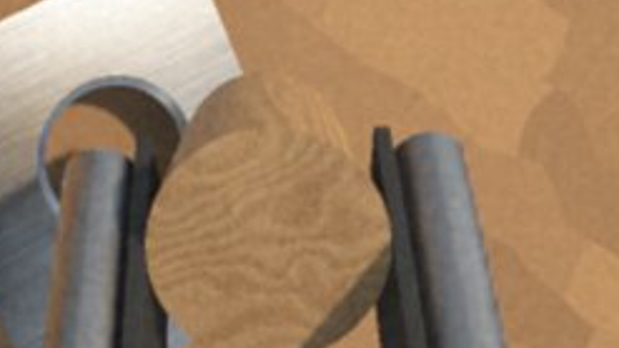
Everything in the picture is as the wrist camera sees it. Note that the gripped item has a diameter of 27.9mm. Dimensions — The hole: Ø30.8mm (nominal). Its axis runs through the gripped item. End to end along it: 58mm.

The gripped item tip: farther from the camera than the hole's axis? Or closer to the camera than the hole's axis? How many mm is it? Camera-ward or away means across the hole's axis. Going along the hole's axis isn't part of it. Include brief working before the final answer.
Leading end at [263, 150], hole at [118, 158]
Gap along the axis ≈ 37.4 mm
Pushed straight in, it lands at [181, 136]
Its miss has a component of 56.9 px farther from the camera
Scale that way ≈ 4.44 px/mm
Offset = 56.9 / 4.44 = 12.8 mm
=> Farther, 12.8 mm

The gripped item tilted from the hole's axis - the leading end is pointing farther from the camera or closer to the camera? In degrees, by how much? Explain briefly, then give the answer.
Leading end at [263, 150]
50 mm back along its center line: [267, 230]
If it were straight, that would be at [445, 182]
The difference has a component of 137.3 px closer to the camera
At about 6.59 px/mm, that's 137.3 / 6.59 = 20.8 mm
Its tail end leans asin(20.8 / 50) = 25° that way, so its leading end points farther from the camera
=> Farther, 25°

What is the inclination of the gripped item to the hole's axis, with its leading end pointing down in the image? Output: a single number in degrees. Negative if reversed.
-12

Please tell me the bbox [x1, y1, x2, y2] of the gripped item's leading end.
[185, 72, 342, 226]

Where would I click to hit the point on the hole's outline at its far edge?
[184, 172]

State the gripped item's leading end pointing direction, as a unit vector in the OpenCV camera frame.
[0.01, -0.21, 0.98]

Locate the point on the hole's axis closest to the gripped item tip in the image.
[189, 178]

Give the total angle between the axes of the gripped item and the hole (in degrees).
28°
